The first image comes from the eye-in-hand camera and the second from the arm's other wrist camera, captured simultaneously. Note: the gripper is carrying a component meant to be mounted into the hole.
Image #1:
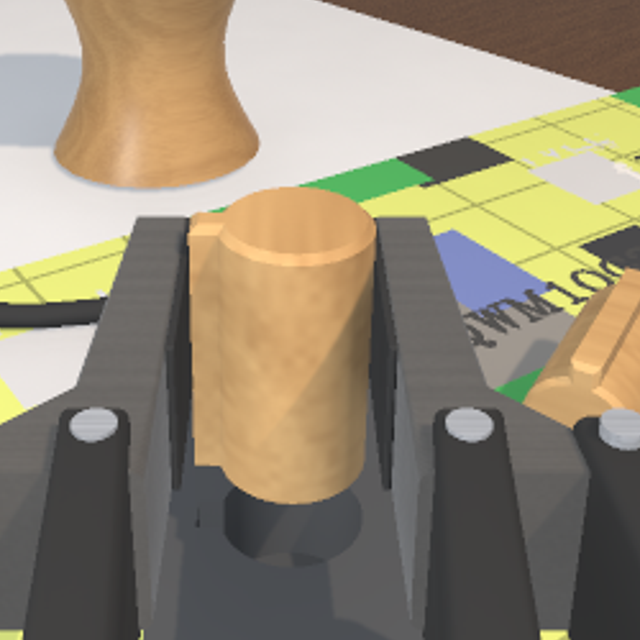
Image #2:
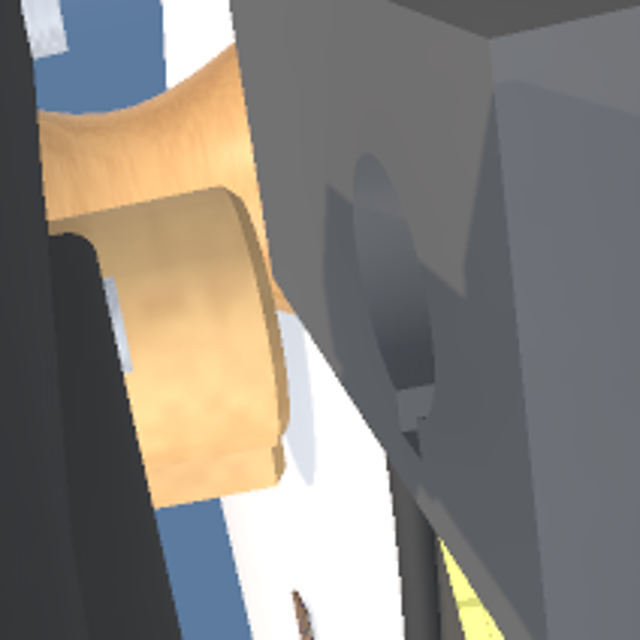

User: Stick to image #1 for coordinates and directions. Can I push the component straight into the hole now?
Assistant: Yes. It's lined up and straight, so slide it straight in.
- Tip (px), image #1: (291, 459)
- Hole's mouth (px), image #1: (291, 514)
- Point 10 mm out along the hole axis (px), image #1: (291, 460)
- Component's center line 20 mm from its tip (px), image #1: (293, 342)
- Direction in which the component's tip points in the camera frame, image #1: [-0.01, 0.91, 0.42]
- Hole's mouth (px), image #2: (390, 286)
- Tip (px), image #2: (259, 312)
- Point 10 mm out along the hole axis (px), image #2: (261, 312)
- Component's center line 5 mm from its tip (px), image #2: (196, 325)
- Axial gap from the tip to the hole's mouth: 1.0 cm
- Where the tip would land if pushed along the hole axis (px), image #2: (390, 286)
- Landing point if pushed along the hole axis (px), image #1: (291, 514)
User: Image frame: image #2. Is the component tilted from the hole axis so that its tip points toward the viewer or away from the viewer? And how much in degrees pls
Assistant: Away, 1 degree
